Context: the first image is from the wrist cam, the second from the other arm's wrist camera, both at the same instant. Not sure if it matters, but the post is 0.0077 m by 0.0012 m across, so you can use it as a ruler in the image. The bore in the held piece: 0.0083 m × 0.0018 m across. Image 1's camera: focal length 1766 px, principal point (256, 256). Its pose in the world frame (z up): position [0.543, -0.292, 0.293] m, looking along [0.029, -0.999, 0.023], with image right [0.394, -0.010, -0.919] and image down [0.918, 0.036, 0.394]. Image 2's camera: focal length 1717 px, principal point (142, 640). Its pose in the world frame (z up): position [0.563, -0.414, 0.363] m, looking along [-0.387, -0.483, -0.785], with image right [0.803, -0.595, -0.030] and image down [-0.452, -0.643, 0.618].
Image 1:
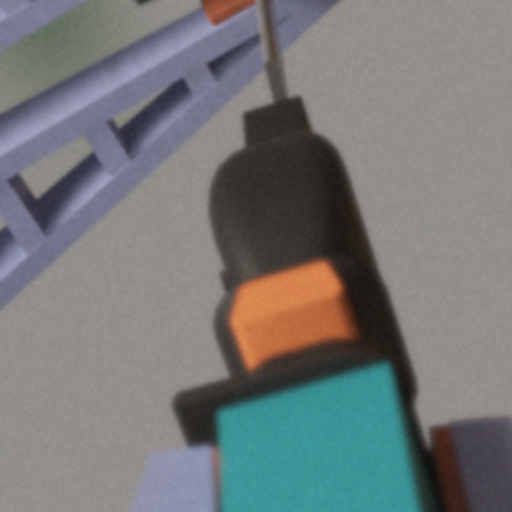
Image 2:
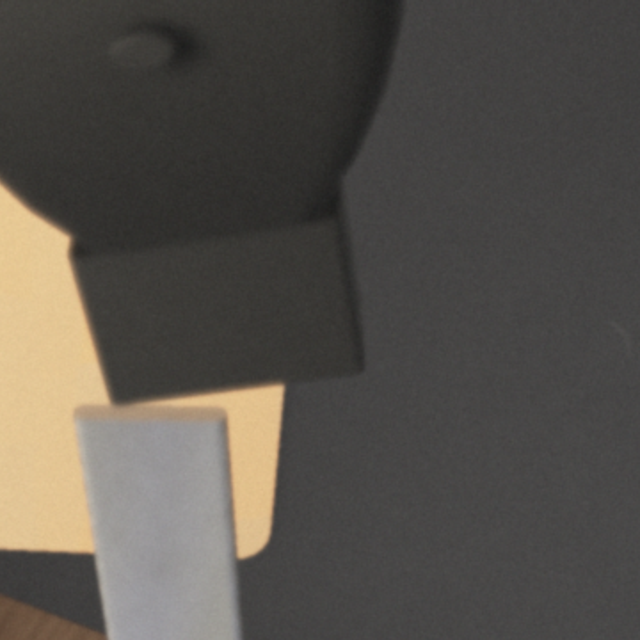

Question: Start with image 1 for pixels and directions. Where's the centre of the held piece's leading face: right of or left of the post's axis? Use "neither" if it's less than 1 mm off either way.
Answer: neither
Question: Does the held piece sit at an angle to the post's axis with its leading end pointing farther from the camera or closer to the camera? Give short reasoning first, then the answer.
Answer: Leading end at (291, 162)
30 mm back along its center line: (313, 330)
If it were straight, that would be at (322, 370)
The difference has a component of 39.7 px closer to the camera
At about 10.78 px/mm, that's 39.7 / 10.78 = 3.7 mm
Its rear end leans asin(3.7 / 30) = 7° that way, so its leading end points farther from the camera
=> farther
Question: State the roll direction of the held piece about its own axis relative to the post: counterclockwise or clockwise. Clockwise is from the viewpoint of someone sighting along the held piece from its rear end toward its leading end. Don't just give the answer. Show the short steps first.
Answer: Across its leading end, its midline runs from (261, 171) to (320, 153)
Matched to the post, that would run from (261, 169) to (321, 155)
So it's rolled about 4° counterclockwise
=> counterclockwise
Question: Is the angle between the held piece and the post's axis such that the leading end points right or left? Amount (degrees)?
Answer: 0°
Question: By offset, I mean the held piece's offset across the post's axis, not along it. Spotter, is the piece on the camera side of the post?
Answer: No
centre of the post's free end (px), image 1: (279, 97)
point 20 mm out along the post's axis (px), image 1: (297, 220)
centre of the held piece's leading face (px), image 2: (237, 359)
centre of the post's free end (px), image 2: (149, 412)
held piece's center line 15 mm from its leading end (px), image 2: (174, 69)
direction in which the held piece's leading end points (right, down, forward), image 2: [0.21, 0.69, 0.69]
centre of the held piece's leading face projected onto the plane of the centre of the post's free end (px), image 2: (241, 417)
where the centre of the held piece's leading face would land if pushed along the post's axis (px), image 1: (288, 141)
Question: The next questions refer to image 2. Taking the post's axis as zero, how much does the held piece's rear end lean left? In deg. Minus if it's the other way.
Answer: 7
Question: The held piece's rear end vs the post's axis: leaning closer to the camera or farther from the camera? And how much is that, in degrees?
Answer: farther, 1°
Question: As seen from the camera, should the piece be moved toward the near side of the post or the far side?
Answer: far
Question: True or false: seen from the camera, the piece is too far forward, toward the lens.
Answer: True
